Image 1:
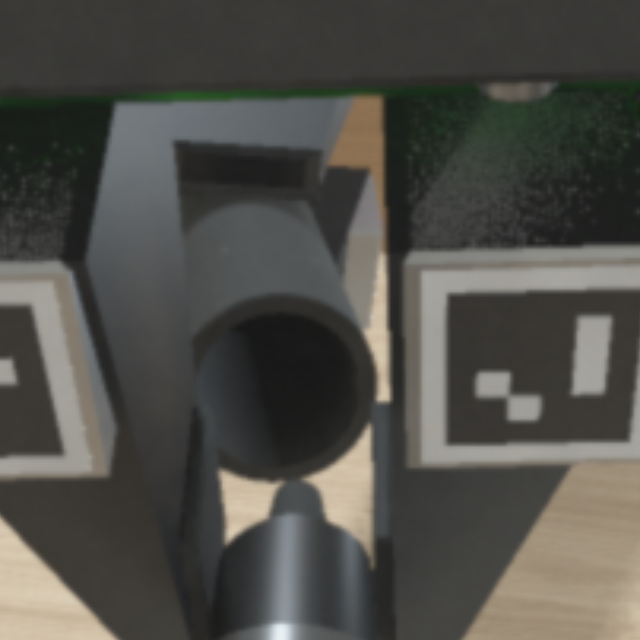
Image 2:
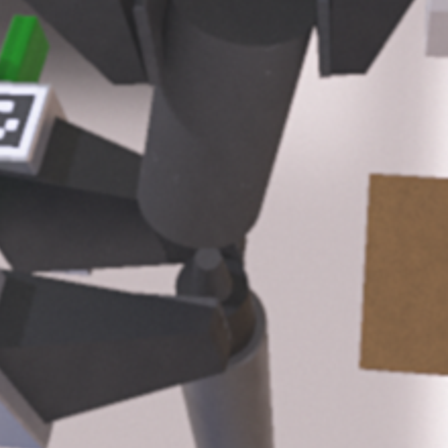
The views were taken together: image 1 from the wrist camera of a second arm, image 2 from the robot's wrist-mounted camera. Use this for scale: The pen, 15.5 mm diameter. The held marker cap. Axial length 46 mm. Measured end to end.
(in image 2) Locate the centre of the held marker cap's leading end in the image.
[200, 197]

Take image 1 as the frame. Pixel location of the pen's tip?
[297, 499]

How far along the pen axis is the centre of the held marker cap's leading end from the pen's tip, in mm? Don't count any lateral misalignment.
17 mm

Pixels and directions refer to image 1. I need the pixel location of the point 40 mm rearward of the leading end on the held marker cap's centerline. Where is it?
[241, 264]

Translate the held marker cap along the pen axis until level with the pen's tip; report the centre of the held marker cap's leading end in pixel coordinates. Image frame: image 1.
[273, 495]

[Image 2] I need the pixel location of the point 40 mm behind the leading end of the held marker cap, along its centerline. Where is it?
[238, 23]

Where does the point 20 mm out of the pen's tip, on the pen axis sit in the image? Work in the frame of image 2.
[199, 200]

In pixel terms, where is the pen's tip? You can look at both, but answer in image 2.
[207, 257]

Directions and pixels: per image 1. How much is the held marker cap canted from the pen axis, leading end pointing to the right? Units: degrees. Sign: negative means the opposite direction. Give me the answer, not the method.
+8

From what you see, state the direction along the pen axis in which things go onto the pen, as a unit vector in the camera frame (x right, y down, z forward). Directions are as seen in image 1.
[0.02, 0.67, -0.75]

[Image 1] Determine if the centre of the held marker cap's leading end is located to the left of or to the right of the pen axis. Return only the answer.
left

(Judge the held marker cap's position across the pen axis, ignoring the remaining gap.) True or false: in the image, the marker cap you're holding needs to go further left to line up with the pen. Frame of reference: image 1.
False

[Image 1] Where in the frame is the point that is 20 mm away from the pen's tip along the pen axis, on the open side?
[301, 379]

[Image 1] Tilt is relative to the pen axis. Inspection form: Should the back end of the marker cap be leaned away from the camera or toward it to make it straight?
The back end should be leaned 11° toward the camera.

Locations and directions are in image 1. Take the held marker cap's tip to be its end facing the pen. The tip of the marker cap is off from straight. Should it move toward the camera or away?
away

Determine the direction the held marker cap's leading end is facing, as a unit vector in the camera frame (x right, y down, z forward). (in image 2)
[-0.18, 0.71, 0.68]

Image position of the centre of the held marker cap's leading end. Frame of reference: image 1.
[278, 392]

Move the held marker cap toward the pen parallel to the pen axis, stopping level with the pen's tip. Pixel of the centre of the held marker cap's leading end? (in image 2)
[207, 246]

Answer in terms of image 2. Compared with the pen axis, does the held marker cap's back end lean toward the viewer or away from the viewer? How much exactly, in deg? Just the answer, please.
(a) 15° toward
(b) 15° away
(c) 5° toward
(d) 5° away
d

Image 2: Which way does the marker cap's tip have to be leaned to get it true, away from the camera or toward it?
Away
